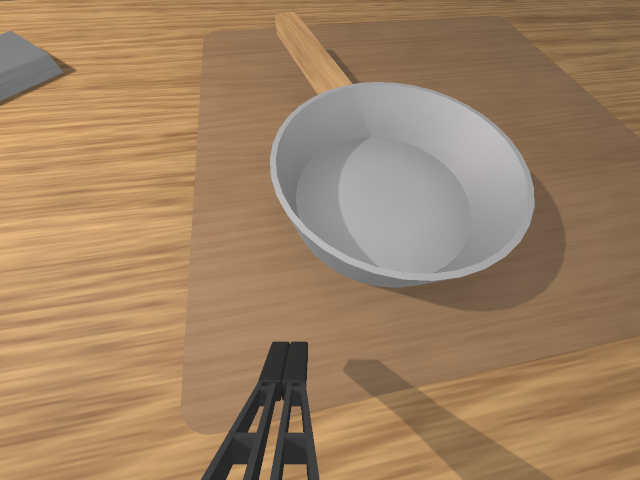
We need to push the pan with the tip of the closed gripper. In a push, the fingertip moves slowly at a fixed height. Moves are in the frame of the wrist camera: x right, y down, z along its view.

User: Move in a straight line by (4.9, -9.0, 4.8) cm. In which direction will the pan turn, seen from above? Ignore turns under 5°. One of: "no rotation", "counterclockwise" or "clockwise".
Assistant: no rotation
